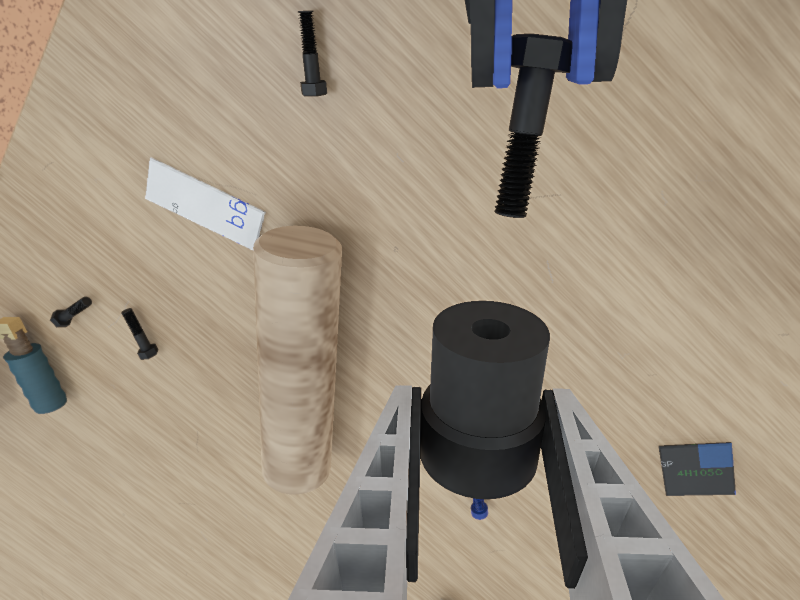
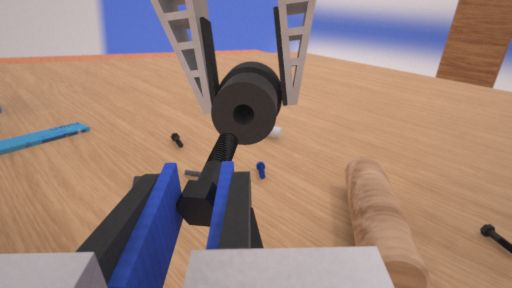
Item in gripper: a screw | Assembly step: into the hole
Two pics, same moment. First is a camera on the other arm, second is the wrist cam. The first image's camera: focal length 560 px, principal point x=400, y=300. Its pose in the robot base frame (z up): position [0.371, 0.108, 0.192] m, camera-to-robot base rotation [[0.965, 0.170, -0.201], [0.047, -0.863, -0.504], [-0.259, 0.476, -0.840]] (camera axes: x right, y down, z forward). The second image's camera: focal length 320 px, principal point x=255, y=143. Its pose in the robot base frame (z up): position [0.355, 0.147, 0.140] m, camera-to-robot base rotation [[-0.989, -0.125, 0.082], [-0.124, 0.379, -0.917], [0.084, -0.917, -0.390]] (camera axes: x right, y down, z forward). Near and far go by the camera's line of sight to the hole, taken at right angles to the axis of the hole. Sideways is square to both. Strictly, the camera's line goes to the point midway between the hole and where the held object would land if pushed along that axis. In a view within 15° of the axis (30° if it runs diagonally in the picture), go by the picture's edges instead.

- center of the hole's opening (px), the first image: x=490, y=328
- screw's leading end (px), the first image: x=510, y=214
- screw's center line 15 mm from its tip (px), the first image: x=529, y=109
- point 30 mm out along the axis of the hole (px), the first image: x=508, y=150
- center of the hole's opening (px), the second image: x=243, y=114
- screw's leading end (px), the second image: x=228, y=139
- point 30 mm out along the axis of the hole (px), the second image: x=227, y=158
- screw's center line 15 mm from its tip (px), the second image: x=211, y=179
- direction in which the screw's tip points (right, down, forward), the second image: [0.16, -0.53, 0.83]
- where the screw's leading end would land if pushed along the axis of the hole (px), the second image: x=239, y=113
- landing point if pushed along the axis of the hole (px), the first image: x=497, y=330
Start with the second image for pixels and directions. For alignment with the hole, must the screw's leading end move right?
yes
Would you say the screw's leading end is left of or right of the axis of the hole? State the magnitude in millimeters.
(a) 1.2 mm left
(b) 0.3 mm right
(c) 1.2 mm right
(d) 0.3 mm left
a
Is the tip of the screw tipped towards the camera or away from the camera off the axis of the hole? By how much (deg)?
10° towards
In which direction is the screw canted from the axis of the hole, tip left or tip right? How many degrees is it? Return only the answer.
1° right
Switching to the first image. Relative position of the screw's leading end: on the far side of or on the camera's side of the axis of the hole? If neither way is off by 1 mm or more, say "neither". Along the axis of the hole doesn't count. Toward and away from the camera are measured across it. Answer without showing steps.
neither
